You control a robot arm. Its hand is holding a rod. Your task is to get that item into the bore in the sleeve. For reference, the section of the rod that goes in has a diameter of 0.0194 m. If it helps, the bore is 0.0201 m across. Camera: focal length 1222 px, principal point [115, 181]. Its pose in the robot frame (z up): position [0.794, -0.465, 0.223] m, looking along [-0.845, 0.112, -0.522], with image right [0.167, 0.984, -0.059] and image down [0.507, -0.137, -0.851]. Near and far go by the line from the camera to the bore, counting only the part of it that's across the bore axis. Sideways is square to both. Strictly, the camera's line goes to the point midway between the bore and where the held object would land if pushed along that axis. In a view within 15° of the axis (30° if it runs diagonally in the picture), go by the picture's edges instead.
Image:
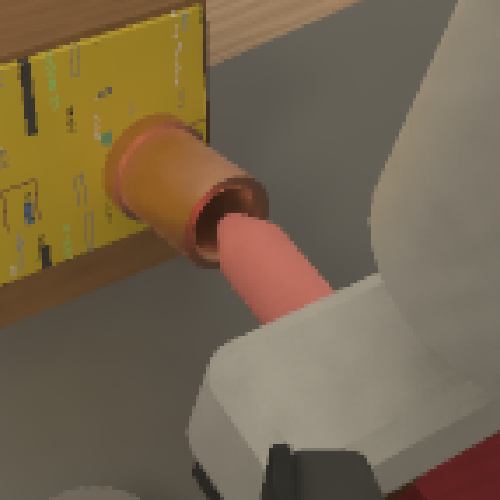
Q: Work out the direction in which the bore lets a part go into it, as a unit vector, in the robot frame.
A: [-0.93, -0.37, 0.00]

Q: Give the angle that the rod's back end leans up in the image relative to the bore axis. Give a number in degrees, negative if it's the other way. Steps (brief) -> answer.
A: Tip at [230, 224]
50 mm back along its center line: [332, 350]
If it were straight, that would be at [352, 318]
The difference has a component of 37.8 px down in the image
At about 4.14 px/mm, that's 37.8 / 4.14 = 9.1 mm
Its back end leans asin(9.1 / 50) = 10° that way, so its tip points up in the image
Answer: -10

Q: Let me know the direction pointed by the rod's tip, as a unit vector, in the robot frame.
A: [-0.95, -0.26, 0.16]
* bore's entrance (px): [227, 223]
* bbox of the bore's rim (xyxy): [197, 190, 257, 256]
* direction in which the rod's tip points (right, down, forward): [-0.43, -0.58, 0.69]
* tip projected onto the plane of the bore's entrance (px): [228, 223]
